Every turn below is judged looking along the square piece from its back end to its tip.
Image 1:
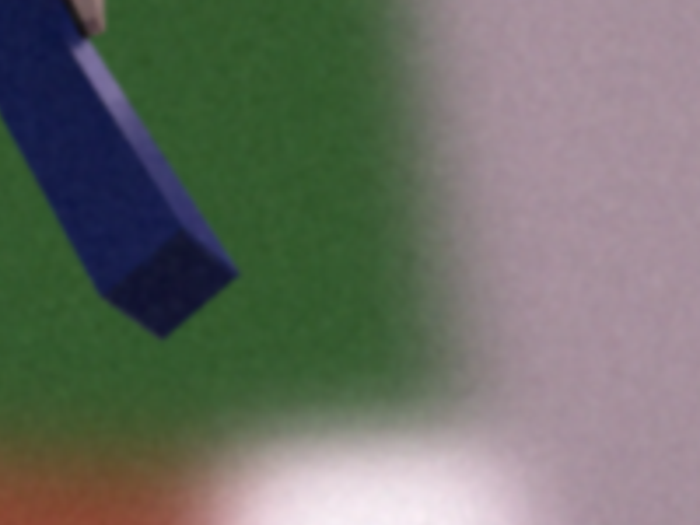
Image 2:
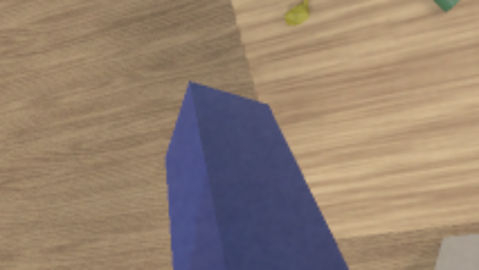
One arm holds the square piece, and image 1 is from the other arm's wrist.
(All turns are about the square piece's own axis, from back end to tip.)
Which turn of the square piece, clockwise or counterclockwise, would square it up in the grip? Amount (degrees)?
Counterclockwise, 17.8 degrees
